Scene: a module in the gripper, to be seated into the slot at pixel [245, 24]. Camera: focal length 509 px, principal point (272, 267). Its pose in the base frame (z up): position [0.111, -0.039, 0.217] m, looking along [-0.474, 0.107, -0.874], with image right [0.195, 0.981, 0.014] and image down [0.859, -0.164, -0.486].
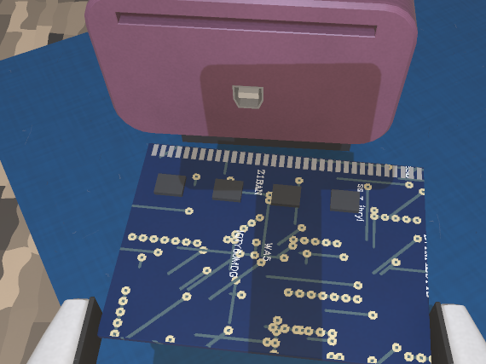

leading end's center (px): (284, 156)
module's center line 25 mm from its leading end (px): (274, 242)
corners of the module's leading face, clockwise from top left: (154, 142), (418, 166), (416, 170), (155, 147)
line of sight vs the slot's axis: 35.9°
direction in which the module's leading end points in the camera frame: [0.10, -0.89, 0.45]
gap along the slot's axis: 37.5 mm
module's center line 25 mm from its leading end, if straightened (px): (279, 240)
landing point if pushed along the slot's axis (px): (291, 56)
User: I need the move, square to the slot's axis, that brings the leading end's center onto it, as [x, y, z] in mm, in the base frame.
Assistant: [-3.2, -12.4, 9.5]
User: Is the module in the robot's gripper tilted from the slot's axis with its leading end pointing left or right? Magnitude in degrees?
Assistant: 2.3° right
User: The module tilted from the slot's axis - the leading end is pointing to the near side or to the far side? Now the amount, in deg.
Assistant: 2.3° to the near side
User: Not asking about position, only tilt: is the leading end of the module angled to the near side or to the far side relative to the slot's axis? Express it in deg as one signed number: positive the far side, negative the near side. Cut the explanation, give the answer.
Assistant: -2.3
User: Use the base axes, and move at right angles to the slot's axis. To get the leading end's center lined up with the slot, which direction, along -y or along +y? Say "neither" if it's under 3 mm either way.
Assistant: -y
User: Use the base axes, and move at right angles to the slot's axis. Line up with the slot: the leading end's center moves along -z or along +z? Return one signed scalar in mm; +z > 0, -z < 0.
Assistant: 9.5
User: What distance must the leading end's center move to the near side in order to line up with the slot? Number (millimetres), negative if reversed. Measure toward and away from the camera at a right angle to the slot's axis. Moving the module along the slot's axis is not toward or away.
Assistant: 8.5
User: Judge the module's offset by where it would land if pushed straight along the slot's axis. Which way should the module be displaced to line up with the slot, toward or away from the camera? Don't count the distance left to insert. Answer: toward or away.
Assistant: toward
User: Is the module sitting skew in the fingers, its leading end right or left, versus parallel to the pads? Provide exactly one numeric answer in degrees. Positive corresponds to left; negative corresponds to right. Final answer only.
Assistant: -5.4
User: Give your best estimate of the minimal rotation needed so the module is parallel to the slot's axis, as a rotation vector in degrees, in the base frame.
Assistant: [-1, -2, 2]
